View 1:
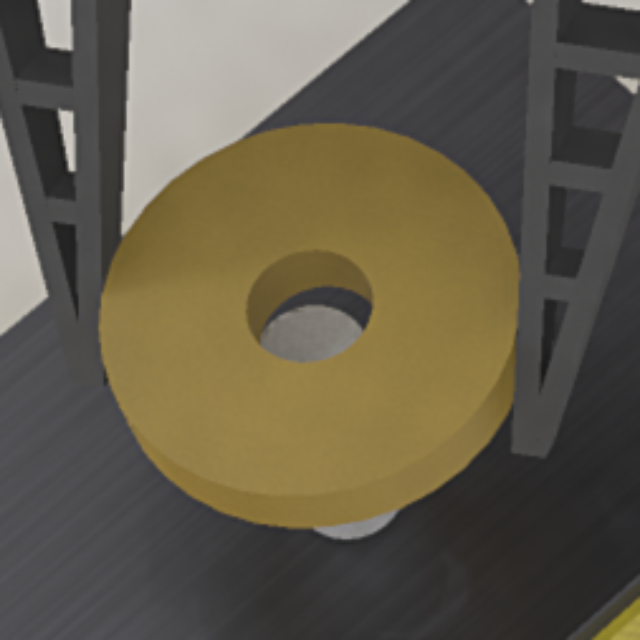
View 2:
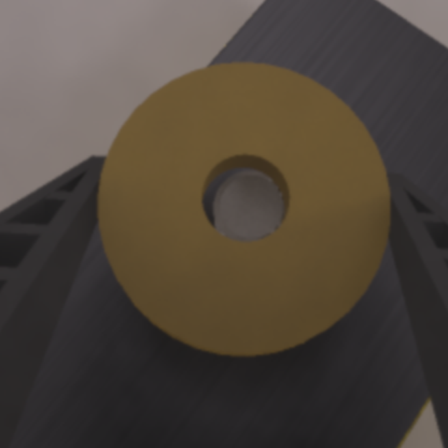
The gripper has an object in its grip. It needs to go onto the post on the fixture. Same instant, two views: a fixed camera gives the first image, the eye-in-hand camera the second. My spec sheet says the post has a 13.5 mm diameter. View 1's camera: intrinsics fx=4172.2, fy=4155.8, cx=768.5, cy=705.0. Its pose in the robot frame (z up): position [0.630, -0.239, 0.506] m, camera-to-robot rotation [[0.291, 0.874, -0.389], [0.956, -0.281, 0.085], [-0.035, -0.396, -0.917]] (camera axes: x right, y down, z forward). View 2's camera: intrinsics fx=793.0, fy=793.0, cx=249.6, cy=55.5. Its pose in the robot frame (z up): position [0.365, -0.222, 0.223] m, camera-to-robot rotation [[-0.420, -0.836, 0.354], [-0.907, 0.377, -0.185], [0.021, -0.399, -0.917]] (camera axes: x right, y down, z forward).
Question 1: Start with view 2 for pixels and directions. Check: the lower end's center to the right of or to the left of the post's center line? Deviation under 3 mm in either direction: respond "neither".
neither
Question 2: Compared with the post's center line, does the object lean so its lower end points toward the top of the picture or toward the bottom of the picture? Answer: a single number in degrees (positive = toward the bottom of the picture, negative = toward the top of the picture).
0.0
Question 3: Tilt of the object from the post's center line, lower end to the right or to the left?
left
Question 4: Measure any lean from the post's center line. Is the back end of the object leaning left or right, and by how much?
Right, 2.5°
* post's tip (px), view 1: [310, 352]
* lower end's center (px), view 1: [322, 341]
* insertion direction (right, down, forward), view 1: [0.04, 0.40, 0.92]
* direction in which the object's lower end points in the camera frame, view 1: [0.08, 0.40, 0.91]
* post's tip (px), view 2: [251, 206]
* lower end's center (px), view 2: [243, 208]
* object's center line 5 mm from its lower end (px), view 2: [244, 201]
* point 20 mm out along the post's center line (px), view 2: [254, 176]
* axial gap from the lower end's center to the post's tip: 1.5 mm
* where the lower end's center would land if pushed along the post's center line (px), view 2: [242, 210]
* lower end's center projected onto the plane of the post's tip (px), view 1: [324, 347]
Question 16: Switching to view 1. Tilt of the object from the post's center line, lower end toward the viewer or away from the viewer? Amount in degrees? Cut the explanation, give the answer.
toward, 1.0°
